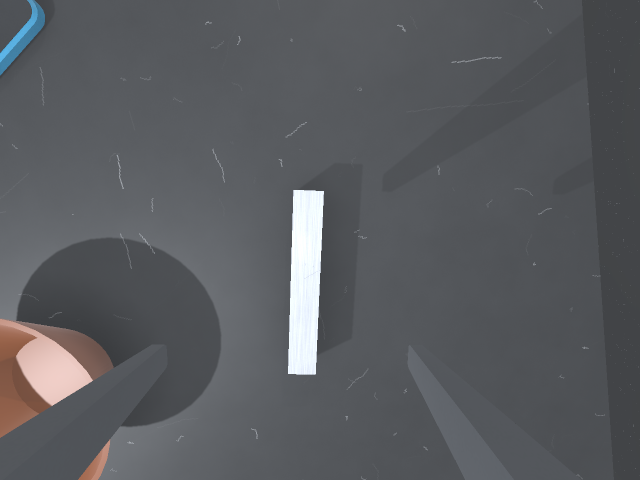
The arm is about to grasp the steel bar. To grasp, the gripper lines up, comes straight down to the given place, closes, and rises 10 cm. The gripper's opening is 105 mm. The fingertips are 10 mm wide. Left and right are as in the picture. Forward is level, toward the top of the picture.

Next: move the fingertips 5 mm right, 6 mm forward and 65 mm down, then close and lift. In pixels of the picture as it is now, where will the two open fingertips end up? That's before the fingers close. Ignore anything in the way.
(225, 292) and (382, 293)

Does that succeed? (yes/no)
no

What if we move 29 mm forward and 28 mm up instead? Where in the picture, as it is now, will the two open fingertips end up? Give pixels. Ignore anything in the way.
(113, 319) and (442, 320)

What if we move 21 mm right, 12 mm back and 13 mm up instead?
(206, 400) and (469, 399)

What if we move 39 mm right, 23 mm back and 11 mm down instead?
(263, 385) and (476, 385)

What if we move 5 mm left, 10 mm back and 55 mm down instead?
(206, 322) and (371, 322)
